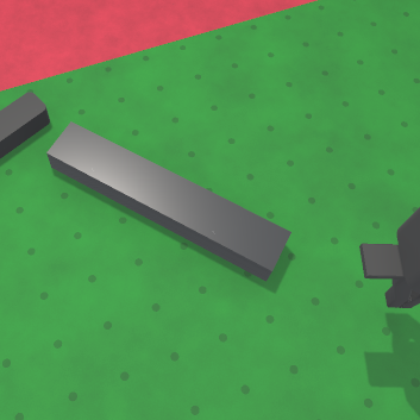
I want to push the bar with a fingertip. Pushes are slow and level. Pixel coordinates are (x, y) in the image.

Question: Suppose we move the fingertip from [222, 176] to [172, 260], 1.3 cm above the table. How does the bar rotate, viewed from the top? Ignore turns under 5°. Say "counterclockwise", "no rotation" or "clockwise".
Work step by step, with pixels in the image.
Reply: In the image, it goes mostly down.
The center of mass is at [164, 197].
The push's line passes right of the center of mass.
Pushing down, right of the center of mass, turns it clockwise.
Answer: clockwise
